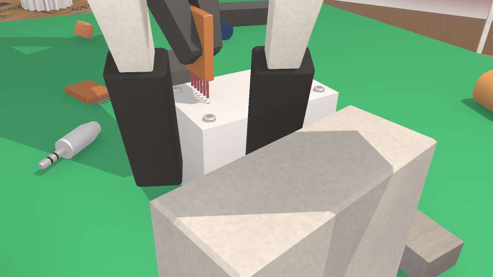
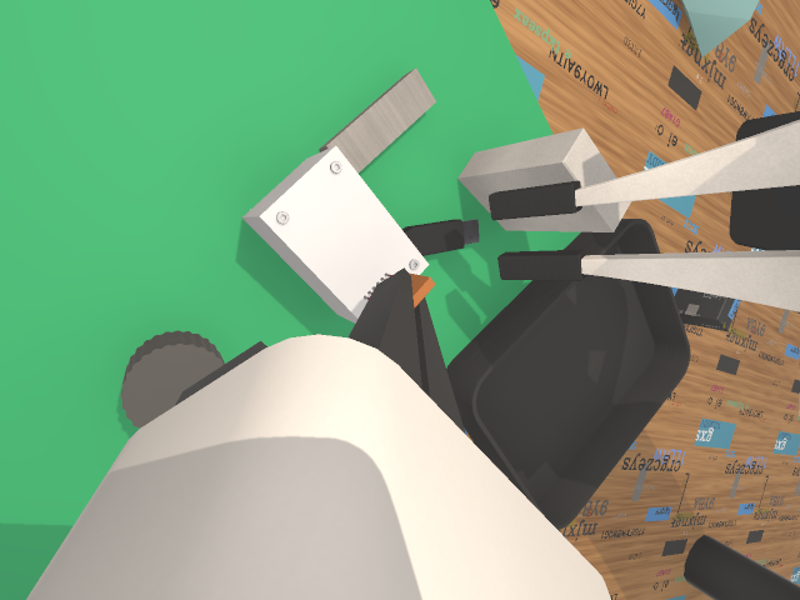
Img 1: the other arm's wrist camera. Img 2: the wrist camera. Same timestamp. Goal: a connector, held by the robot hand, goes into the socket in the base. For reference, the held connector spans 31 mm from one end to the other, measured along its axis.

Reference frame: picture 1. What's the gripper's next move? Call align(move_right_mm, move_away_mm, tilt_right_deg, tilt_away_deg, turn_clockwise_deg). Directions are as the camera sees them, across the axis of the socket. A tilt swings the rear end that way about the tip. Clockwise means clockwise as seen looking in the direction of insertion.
align(0.0, 0.0, 0, 0, 0)
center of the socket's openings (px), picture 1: x=200, y=96
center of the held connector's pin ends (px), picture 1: x=199, y=91
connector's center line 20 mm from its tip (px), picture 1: x=198, y=40
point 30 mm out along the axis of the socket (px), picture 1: x=197, y=17
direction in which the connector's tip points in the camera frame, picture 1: [-0.03, 0.86, 0.52]
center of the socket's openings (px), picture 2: x=375, y=286
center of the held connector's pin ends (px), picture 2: x=378, y=286
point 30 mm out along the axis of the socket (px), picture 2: x=413, y=297
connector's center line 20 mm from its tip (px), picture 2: x=402, y=293
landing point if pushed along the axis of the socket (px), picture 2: x=376, y=286
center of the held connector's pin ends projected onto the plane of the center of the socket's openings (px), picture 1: x=200, y=96
